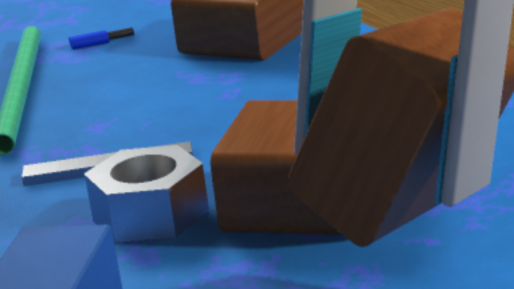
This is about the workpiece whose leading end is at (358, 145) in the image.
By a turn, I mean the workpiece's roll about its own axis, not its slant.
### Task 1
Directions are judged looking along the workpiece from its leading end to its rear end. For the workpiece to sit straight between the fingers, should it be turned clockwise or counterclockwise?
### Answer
counterclockwise
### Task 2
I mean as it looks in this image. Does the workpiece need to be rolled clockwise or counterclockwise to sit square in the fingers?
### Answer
counterclockwise
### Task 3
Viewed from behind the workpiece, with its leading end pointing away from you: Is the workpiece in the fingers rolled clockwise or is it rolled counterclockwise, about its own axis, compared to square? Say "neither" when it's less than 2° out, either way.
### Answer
counterclockwise
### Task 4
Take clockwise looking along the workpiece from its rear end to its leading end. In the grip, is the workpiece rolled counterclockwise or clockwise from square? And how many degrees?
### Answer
counterclockwise, 20.7°
